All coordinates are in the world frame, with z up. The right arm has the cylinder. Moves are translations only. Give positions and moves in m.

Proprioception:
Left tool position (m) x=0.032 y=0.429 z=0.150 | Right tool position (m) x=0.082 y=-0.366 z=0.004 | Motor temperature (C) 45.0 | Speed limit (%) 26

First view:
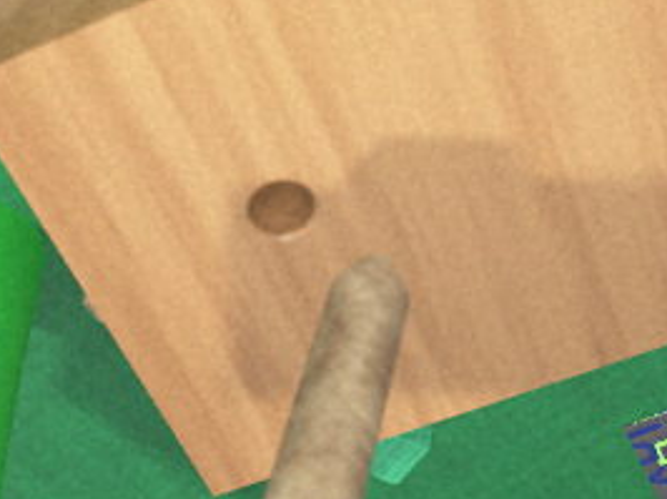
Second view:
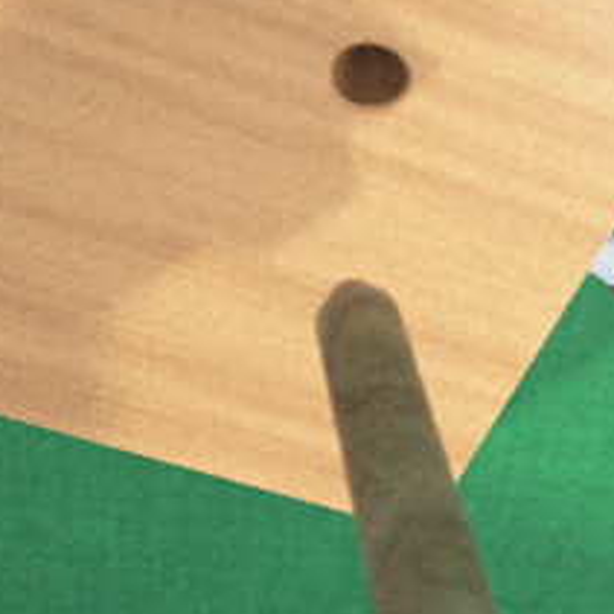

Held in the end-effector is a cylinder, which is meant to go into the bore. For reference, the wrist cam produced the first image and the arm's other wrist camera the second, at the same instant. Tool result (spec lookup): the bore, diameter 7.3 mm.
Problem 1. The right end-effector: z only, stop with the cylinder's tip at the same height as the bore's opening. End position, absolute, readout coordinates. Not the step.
x=0.082 y=-0.366 z=-0.015
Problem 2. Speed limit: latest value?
26%
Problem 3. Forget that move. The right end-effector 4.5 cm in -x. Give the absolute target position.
x=0.037 y=-0.366 z=0.004
